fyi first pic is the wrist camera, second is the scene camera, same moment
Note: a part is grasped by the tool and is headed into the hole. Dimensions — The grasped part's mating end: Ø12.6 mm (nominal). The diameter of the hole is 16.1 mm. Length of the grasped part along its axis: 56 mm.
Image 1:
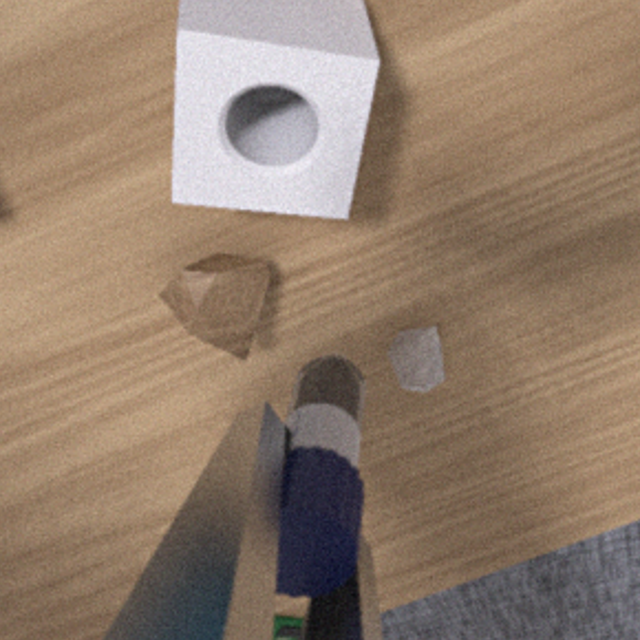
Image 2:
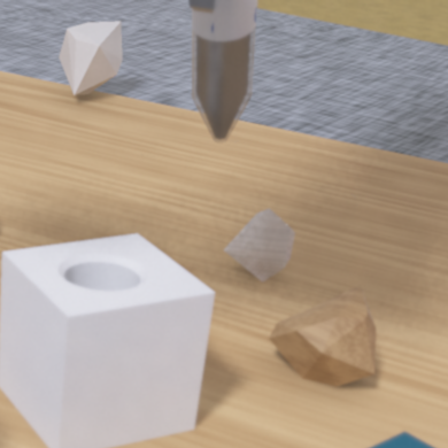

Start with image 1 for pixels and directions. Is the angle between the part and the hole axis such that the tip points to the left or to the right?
right
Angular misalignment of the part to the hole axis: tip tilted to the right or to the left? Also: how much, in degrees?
9 degrees right
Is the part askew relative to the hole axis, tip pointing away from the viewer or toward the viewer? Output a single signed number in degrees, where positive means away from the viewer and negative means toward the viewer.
+18
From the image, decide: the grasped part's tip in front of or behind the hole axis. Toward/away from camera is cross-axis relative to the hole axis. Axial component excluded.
behind
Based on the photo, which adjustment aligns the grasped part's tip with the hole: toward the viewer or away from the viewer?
toward
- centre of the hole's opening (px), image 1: (273, 131)
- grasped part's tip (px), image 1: (336, 357)
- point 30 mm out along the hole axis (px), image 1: (281, 237)
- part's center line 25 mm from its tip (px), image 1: (322, 429)
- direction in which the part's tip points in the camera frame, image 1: [-0.04, -0.47, 0.88]
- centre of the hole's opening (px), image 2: (102, 271)
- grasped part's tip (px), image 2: (220, 138)
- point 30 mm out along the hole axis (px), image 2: (115, 127)
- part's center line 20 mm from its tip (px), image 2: (222, 56)
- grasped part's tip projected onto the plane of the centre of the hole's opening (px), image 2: (207, 226)
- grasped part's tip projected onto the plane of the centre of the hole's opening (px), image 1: (327, 287)
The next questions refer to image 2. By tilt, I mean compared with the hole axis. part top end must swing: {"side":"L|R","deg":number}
{"side":"R","deg":6}
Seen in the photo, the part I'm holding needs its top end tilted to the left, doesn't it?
No
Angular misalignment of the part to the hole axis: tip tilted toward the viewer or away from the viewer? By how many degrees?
19 degrees away
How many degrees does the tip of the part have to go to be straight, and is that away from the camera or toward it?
19°, toward the camera
